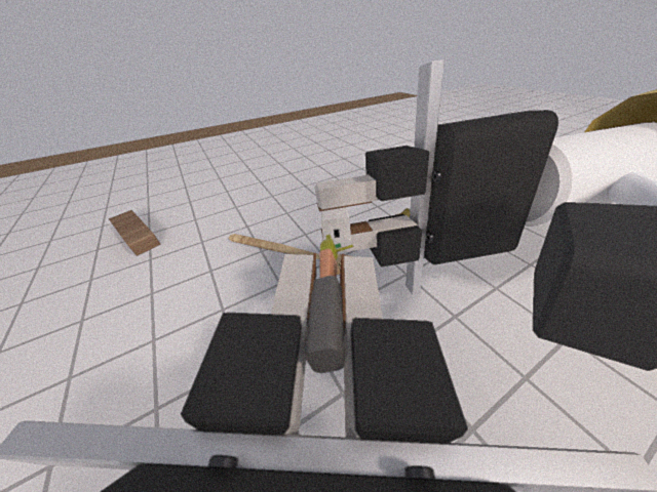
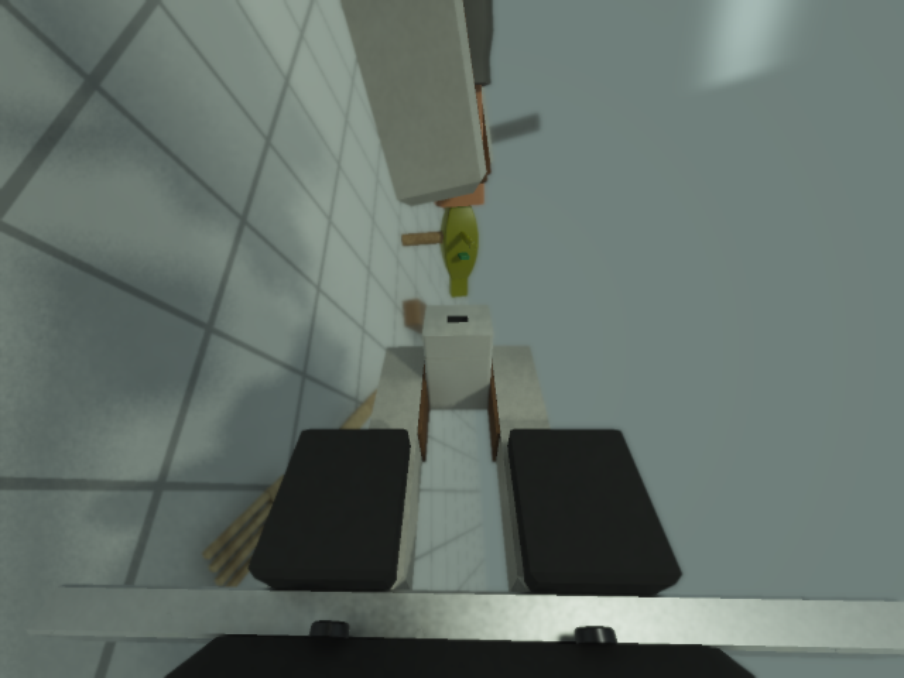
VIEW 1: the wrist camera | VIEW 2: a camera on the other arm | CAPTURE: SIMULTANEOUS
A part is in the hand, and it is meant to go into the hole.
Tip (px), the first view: (329,237)
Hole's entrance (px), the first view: (336,233)
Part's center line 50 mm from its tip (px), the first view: (326,315)
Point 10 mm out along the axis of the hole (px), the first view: (337,243)
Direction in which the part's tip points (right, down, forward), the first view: [0.04, -0.51, 0.86]
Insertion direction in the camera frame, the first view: [0.00, -0.52, 0.86]
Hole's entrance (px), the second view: (457,319)
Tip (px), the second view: (458,295)
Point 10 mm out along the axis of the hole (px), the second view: (457,278)
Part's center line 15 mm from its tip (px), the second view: (458,227)
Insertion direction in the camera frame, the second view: [0.03, 0.80, 0.60]
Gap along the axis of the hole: 4 mm
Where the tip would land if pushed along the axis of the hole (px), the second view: (458,311)
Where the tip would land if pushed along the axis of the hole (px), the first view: (329,233)
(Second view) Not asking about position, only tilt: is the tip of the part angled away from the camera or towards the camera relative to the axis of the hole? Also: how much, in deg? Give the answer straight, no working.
Towards, 2 deg
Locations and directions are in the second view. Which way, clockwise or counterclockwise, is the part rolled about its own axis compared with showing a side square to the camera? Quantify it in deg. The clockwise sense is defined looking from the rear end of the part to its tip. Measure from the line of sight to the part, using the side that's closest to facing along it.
Hard to tell from this view: somewhere between 3 deg counterclockwise and 41 deg counterclockwise. I'd look again from closer, or from another side.
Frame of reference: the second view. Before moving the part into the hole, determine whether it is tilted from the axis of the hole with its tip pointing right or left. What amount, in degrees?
Left, 1 deg
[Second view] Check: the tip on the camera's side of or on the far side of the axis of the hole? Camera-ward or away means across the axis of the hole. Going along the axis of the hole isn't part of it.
Far side
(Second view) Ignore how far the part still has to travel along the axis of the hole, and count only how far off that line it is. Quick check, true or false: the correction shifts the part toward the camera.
True
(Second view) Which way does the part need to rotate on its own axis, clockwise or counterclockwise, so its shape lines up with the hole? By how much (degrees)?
Hard to tell from this view: somewhere between 37 deg clockwise and 6 deg clockwise. A closer look or another angle would help.
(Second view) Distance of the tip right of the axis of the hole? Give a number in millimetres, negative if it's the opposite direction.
0
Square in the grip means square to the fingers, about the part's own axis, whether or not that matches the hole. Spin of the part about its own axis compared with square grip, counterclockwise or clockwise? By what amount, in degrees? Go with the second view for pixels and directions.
Can't tell exactly from this view: somewhere between 13 deg counterclockwise and 43 deg counterclockwise. A closer look or another angle would help.
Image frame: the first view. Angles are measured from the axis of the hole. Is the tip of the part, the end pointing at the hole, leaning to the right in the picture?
Yes
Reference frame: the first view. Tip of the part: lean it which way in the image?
Left
